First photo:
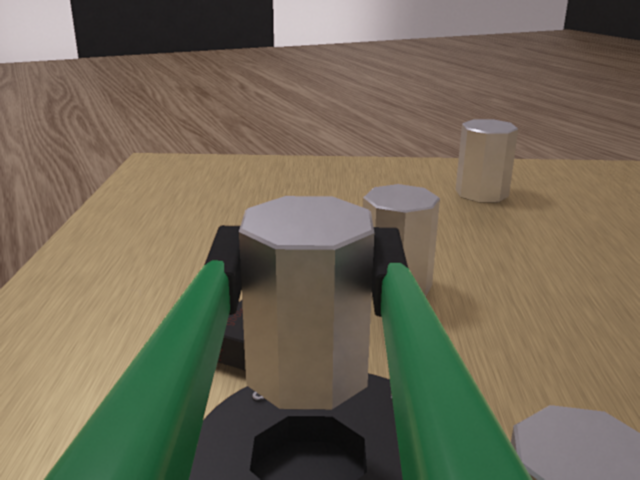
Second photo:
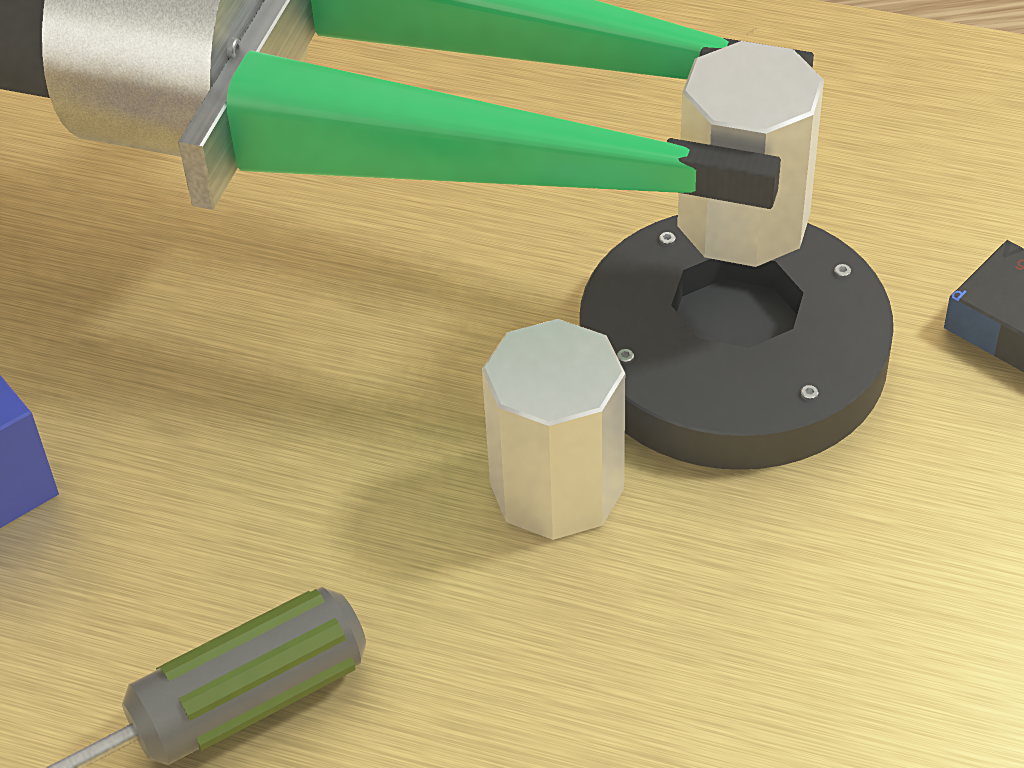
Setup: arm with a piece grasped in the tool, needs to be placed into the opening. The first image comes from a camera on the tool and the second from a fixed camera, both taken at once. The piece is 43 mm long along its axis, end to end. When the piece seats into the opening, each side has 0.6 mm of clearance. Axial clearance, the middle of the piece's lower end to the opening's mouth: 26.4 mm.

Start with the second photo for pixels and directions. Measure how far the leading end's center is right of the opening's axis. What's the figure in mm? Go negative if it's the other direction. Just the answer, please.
0.2
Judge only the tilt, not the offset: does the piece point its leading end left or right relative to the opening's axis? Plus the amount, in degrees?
0°
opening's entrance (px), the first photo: [308, 453]
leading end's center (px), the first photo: [307, 373]
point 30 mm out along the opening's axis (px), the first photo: [309, 361]
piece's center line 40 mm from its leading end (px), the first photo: [307, 228]
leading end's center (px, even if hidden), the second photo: [743, 221]
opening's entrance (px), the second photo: [737, 299]
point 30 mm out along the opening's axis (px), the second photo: [743, 211]
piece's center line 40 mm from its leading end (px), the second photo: [752, 92]
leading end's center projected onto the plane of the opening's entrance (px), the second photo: [738, 298]
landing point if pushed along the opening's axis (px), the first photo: [307, 453]
